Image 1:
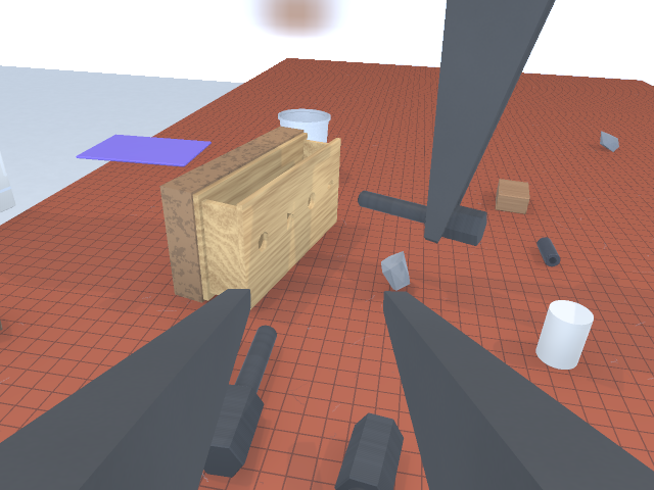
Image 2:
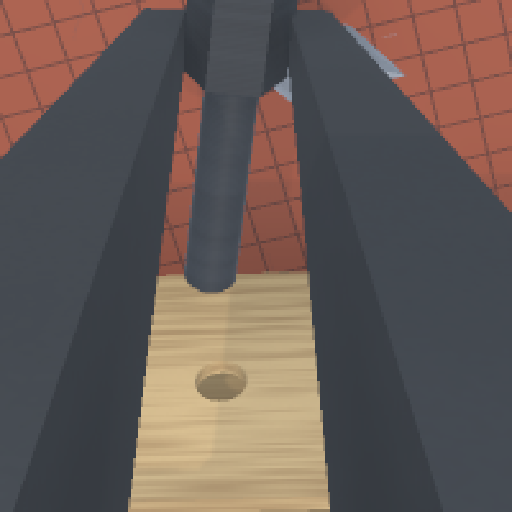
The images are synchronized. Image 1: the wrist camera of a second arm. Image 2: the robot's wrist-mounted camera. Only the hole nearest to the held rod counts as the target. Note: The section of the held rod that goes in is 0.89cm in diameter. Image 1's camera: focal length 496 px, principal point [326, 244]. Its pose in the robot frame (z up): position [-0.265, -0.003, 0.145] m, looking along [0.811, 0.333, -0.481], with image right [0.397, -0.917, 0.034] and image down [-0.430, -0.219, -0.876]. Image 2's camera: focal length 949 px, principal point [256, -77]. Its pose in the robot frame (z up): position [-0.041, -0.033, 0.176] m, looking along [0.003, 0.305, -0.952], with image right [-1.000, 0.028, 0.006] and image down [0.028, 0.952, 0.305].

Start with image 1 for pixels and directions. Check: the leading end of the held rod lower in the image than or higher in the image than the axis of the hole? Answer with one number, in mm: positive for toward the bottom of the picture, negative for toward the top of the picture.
-7

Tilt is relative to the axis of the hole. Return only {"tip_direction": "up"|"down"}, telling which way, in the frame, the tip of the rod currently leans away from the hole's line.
{"tip_direction": "up"}

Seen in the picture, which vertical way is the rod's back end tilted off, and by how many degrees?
Down, 3°

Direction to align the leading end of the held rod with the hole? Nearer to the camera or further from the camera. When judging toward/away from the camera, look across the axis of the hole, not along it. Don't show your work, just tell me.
Further

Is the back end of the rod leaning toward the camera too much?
Yes

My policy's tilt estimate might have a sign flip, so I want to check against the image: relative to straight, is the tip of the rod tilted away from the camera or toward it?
The tip is tilted away from the camera.
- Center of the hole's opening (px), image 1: [311, 200]
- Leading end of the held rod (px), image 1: [360, 197]
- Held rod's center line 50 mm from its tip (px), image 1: [450, 221]
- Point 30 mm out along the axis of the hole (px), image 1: [361, 211]
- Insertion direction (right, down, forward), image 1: [-0.92, -0.22, 0.33]
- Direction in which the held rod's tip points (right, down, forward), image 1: [-0.85, -0.27, 0.45]
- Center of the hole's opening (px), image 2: [221, 380]
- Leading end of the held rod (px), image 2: [209, 280]
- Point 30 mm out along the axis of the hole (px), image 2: [214, 245]
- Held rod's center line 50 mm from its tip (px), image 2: [240, 15]
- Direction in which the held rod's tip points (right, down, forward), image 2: [-0.11, 0.94, 0.31]
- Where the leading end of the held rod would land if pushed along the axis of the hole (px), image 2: [216, 411]
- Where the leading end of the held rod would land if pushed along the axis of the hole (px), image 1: [312, 188]

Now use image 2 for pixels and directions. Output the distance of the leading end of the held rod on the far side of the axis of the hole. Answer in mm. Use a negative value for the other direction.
-7

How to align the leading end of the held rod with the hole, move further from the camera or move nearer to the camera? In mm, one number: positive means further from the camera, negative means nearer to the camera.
7
